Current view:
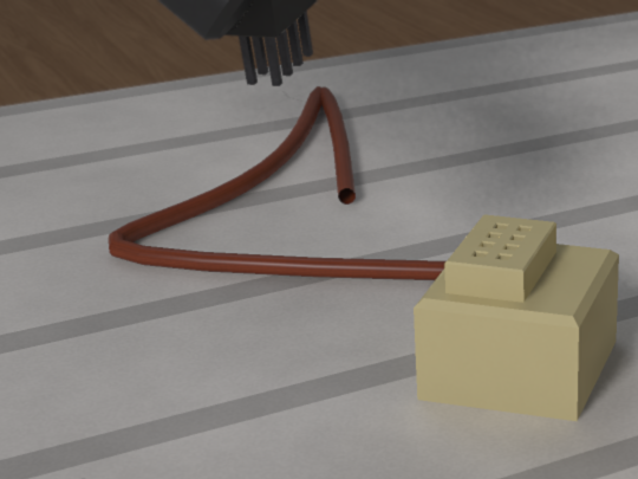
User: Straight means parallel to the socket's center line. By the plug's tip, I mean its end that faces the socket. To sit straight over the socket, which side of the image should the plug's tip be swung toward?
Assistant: Left
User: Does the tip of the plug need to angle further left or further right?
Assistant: Further left
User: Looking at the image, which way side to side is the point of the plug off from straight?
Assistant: Right
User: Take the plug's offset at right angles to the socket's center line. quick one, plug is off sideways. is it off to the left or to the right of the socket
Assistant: to the left
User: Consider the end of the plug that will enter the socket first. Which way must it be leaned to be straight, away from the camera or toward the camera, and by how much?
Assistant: Toward the camera, 4°
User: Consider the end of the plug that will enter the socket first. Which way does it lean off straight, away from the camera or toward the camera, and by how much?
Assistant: Away from the camera, 4°
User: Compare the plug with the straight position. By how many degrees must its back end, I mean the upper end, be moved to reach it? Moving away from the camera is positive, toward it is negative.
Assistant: +4°
